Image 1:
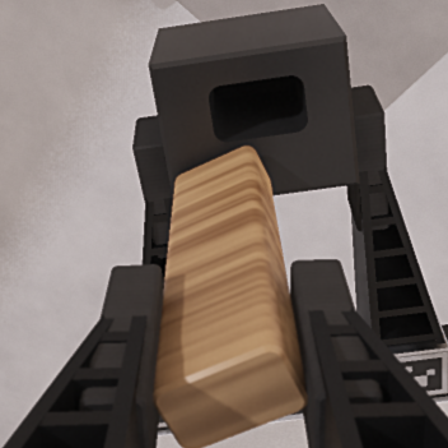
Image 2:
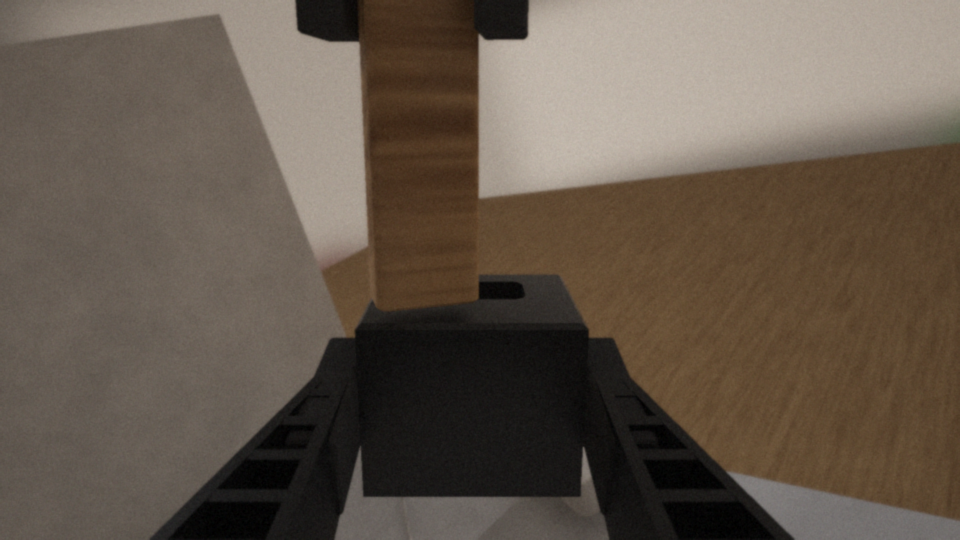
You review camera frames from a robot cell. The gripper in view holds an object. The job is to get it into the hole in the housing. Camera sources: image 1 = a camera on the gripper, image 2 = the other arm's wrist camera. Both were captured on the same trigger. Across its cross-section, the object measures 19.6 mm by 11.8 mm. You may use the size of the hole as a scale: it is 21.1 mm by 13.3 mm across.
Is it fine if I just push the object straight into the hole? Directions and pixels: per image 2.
No. Turn the object 17° clockwise, as seen from its rear end. Move the object 11 mm right and 14 mm away from the camera. Then slide it straight in.

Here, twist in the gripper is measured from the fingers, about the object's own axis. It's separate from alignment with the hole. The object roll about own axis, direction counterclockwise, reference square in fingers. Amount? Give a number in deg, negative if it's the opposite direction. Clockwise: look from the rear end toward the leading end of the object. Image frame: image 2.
24

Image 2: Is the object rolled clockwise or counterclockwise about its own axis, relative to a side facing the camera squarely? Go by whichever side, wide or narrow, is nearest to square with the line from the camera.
Counterclockwise

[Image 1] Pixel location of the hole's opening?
[258, 109]

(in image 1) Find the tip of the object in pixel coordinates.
[222, 181]

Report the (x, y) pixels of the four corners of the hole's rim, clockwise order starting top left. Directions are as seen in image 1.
[206, 87], [302, 73], [309, 130], [215, 143]

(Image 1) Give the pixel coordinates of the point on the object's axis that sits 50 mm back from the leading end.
[227, 306]

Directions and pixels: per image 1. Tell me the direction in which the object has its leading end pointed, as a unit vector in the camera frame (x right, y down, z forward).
[0.01, -0.35, 0.94]

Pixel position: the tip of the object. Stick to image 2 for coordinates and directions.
[423, 299]

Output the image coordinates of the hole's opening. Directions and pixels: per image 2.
[475, 289]

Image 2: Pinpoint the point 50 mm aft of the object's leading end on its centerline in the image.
[418, 24]

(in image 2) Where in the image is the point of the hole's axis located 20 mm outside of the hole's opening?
[475, 199]

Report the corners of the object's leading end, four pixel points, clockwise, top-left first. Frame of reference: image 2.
[372, 295], [461, 287], [477, 302], [380, 312]

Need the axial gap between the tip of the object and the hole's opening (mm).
3 mm

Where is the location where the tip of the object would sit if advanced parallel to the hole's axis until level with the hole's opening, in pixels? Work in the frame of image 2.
[424, 312]

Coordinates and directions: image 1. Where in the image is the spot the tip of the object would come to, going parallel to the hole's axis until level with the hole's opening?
[222, 176]

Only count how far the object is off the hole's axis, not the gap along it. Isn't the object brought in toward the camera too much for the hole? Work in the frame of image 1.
No

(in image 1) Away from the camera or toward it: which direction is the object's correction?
Toward the camera.
